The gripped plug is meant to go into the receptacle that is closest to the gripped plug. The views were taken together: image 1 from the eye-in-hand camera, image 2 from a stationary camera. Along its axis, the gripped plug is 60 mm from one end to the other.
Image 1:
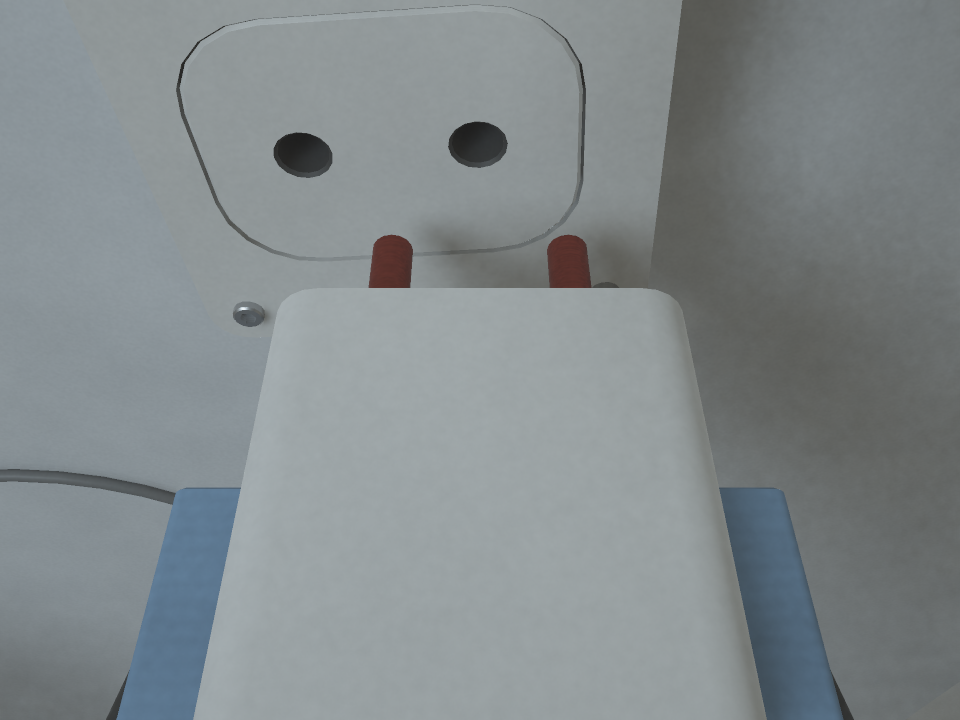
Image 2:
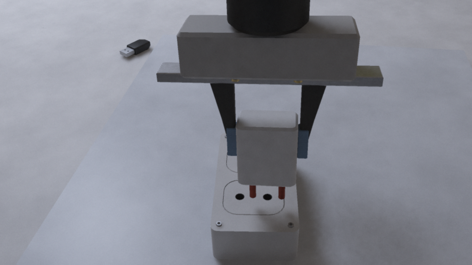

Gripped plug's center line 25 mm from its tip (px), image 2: (267, 166)
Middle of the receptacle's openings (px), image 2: (253, 196)

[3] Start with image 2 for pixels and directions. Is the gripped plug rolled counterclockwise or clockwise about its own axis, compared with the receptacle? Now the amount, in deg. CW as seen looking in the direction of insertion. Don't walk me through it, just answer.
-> 4 degrees clockwise

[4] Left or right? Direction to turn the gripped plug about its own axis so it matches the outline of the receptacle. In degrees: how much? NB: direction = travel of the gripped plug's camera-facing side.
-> 4 degrees right

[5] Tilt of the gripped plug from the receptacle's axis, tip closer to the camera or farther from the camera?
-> Closer

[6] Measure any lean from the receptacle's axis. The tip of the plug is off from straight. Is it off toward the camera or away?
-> toward
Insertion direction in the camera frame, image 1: [-0.02, -0.80, 0.60]
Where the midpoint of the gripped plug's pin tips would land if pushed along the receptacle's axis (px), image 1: (478, 198)
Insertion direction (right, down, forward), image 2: [0.03, 0.79, 0.61]

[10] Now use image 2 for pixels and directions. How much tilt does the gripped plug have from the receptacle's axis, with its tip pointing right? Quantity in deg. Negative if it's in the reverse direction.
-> 1
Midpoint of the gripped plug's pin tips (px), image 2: (267, 197)
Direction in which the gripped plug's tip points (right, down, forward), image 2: [0.03, 0.85, 0.53]

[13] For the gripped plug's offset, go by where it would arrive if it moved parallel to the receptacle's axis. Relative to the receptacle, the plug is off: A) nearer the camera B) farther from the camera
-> A

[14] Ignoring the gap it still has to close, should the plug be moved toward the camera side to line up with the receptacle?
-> No

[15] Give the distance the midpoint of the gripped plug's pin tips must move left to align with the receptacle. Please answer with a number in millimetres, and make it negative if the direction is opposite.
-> 9.1

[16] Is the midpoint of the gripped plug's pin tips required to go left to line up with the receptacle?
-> Yes
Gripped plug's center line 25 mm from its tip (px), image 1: (480, 426)
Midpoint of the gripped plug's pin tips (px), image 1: (480, 247)
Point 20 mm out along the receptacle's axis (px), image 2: (253, 175)
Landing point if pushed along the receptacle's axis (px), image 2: (267, 205)
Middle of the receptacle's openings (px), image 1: (390, 150)
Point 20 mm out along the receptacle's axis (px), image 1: (381, 290)

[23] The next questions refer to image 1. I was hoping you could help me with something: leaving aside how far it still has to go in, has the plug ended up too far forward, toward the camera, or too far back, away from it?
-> back

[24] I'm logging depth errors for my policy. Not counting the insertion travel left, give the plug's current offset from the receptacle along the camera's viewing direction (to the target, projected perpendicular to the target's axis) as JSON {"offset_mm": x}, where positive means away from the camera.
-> {"offset_mm": 6.7}
